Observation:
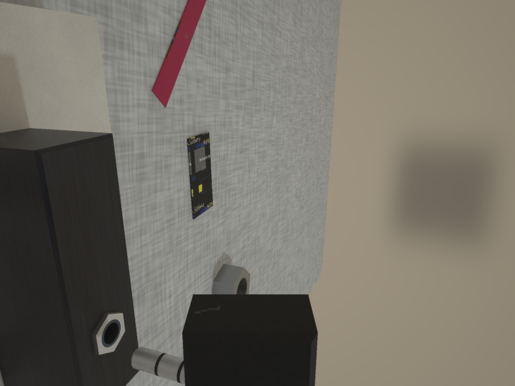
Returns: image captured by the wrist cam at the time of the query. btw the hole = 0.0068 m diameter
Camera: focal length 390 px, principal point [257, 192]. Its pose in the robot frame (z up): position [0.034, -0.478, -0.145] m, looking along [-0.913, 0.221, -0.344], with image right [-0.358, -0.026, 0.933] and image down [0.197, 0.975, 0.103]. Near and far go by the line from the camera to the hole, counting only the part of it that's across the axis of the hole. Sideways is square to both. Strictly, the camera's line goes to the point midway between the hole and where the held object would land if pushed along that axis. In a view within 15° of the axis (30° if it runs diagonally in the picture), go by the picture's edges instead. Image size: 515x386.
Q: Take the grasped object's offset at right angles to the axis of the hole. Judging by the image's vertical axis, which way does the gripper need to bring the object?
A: Up
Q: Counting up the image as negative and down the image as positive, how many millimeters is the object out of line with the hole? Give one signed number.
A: +4 mm
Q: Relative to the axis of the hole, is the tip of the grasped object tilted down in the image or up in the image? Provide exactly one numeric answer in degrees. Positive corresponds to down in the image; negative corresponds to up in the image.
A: 0
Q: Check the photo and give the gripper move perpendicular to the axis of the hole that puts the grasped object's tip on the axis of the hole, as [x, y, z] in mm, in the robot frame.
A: [-3.2, -3.2, 0.0]
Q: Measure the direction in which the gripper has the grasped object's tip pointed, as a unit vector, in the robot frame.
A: [0.00, 0.00, -1.00]
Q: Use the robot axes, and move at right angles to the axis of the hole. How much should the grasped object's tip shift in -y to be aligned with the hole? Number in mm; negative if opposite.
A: 3
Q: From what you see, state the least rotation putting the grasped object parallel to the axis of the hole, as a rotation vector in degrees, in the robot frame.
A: [0, 0, 0]
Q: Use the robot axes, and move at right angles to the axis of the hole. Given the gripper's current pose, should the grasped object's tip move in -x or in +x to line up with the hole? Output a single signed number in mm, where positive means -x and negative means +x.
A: 3
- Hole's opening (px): [111, 333]
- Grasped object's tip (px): [135, 356]
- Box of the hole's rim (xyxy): [103, 322, 118, 344]
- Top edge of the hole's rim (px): [115, 322]
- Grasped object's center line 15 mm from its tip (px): [178, 369]
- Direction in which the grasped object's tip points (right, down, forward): [-0.93, -0.11, 0.34]
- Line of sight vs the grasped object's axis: 58°
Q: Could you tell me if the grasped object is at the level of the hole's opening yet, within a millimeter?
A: No
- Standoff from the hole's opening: 12 mm
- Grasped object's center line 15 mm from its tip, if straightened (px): [178, 369]
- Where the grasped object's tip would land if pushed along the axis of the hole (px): [104, 347]
